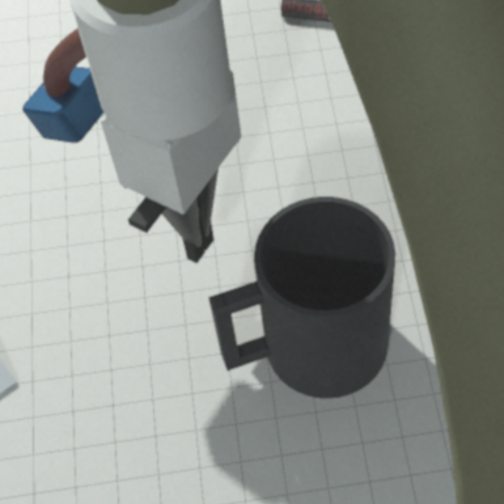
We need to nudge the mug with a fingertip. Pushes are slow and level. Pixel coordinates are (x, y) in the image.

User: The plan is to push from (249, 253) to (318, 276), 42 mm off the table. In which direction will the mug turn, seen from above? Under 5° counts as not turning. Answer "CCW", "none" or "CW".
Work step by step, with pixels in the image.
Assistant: In the image, it goes mostly right.
The center of mass is at (316, 310).
The push's line passes above the center of mass.
Pushing right, above the center of mass, turns it clockwise.
Answer: CW
